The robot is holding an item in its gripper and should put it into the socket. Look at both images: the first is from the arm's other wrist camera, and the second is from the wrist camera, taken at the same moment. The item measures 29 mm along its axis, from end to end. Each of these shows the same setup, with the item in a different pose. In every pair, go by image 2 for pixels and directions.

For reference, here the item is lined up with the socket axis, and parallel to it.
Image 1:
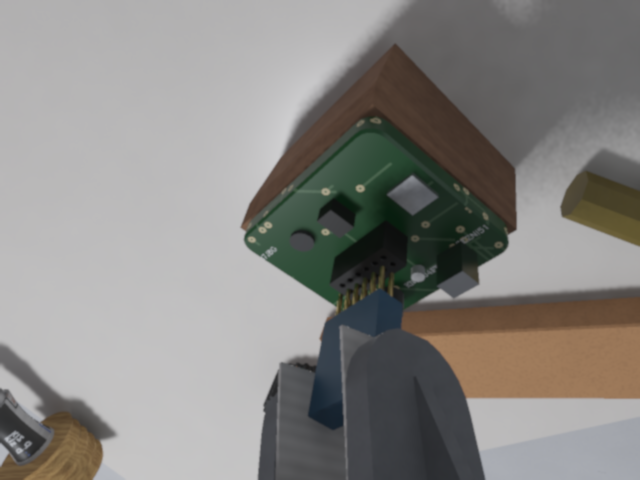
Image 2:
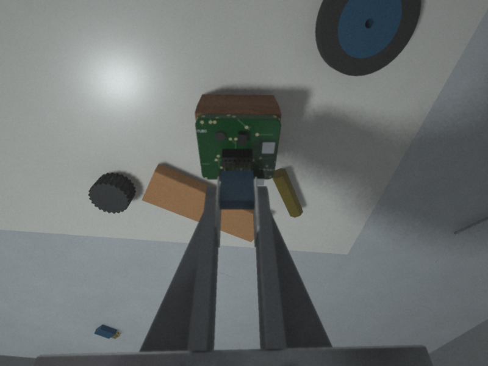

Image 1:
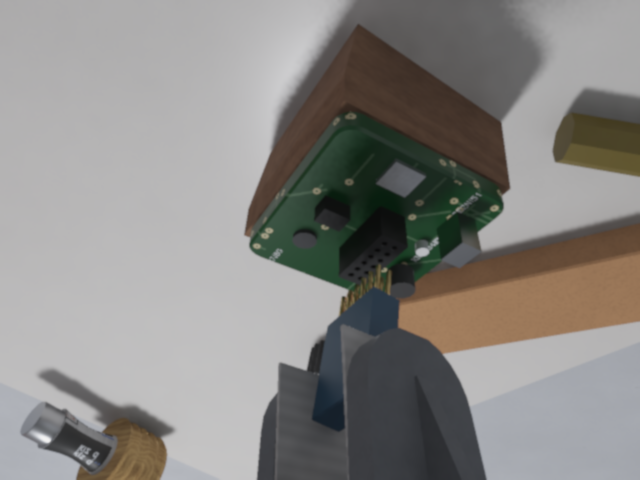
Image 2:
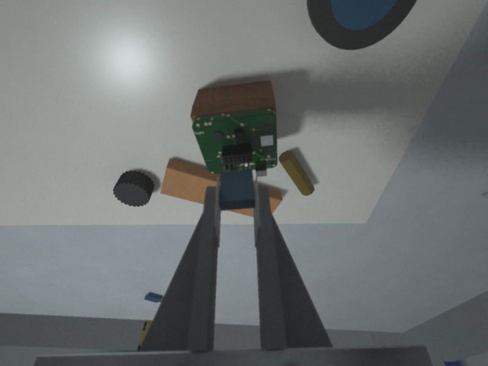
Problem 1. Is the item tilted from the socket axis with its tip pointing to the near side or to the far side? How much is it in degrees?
9° to the far side

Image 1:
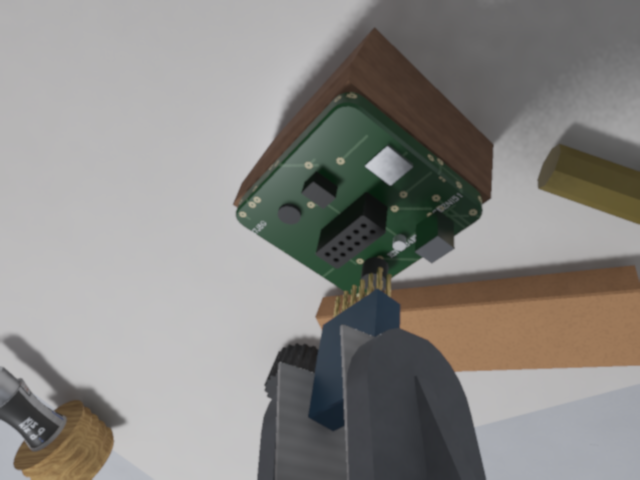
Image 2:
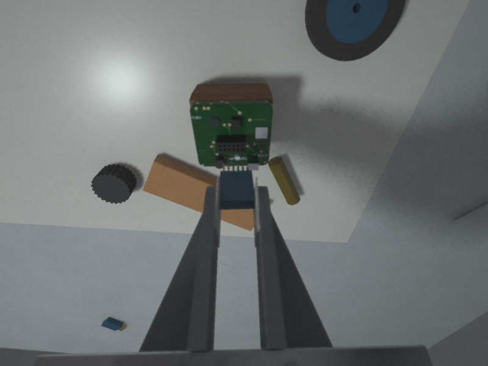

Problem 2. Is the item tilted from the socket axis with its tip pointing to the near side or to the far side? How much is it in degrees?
0°

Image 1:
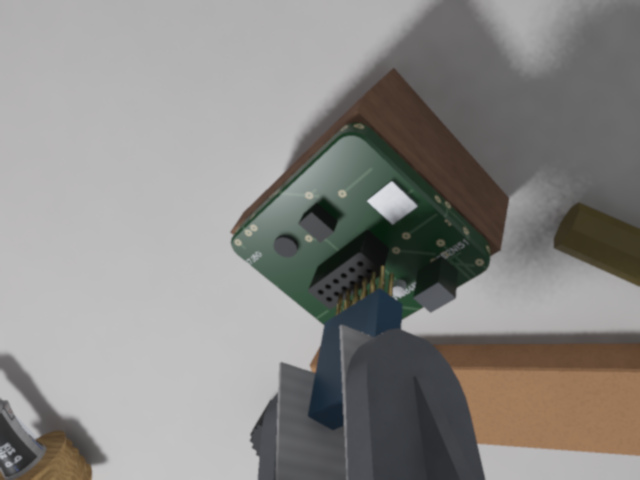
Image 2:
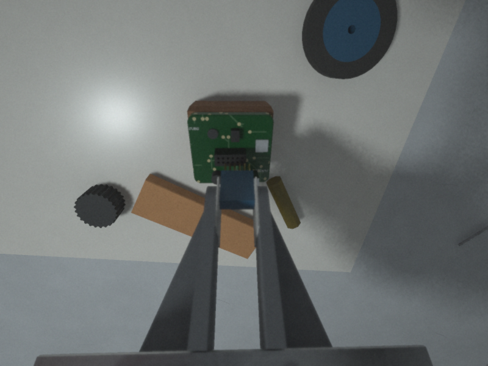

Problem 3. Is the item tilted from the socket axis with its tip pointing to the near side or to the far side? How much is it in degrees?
9° to the near side

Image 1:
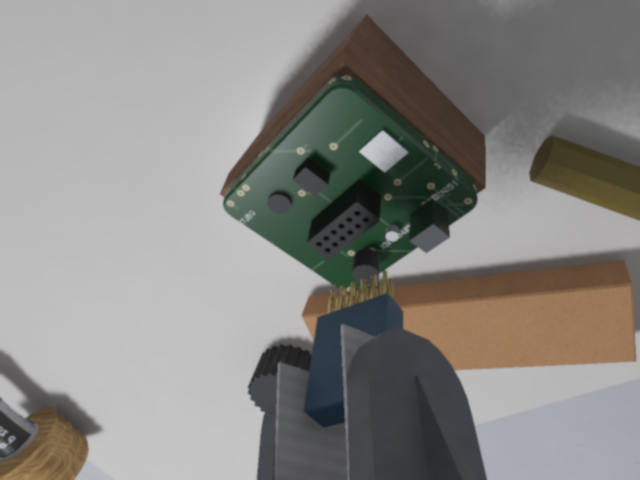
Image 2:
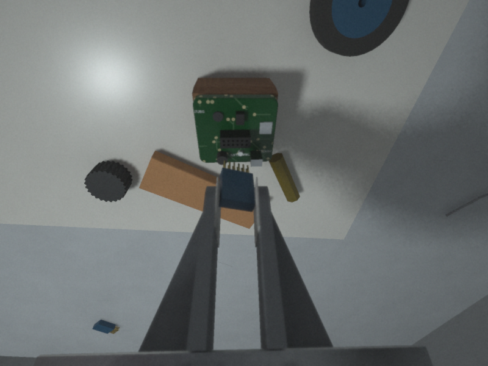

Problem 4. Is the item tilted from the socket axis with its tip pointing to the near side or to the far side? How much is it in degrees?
1° to the near side

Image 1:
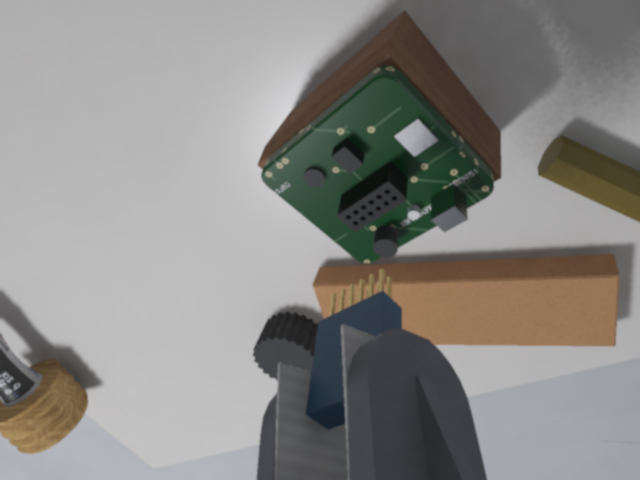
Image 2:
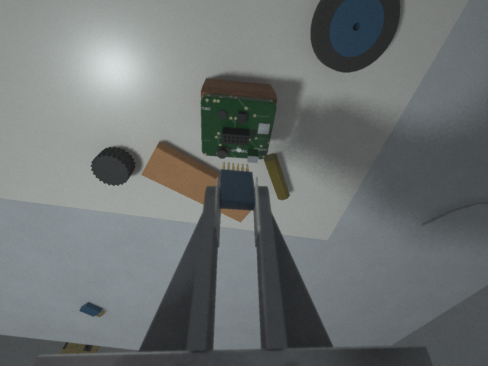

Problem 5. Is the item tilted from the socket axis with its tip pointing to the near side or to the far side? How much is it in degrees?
1° to the near side
